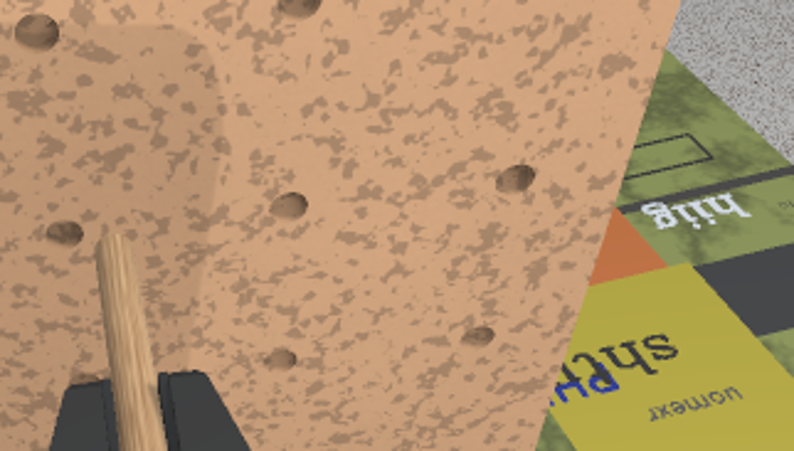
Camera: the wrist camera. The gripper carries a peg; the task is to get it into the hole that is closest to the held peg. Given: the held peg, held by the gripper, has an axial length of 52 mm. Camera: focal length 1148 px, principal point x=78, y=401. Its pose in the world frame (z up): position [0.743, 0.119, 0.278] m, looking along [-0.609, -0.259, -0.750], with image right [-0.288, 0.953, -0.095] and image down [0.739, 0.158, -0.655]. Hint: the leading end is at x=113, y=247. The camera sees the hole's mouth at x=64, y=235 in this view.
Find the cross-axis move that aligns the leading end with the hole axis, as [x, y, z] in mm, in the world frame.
[2.0, -5.2, -6.1]
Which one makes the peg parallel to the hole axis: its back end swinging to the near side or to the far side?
Far side
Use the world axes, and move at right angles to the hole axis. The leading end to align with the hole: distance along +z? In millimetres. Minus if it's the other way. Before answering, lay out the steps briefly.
Move right ≈ -5.6 mm, along [-0.36, 0.93, 0.00]
Move to the far side ≈ 6.1 mm, along [0.00, 0.00, -1.00]
z: -5.6 × 0.0 + 6.1 × -1.0 = -6.1 mm
So: -6.1
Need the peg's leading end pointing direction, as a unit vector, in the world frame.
[-0.93, -0.36, -0.09]
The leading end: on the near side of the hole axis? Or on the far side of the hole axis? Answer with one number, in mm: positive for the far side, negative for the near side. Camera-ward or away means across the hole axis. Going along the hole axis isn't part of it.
-6.1
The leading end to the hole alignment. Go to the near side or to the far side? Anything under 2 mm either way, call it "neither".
Far side
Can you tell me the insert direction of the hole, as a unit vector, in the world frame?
[-0.93, -0.36, 0.00]
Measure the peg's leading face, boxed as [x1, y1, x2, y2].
[97, 234, 129, 260]
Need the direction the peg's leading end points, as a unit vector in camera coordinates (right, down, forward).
[-0.07, -0.68, 0.73]
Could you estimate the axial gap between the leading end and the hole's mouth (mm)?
10.5
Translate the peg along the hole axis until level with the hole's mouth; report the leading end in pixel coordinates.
x=105, y=190
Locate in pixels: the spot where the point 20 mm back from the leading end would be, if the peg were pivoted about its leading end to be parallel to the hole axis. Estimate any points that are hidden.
x=131, y=376
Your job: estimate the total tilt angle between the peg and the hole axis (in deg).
5
